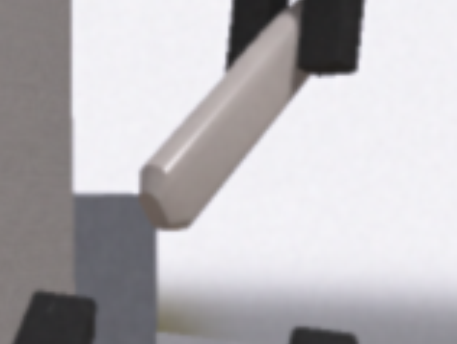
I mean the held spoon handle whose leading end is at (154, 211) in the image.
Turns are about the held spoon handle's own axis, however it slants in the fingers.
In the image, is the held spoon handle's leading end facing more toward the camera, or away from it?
Toward
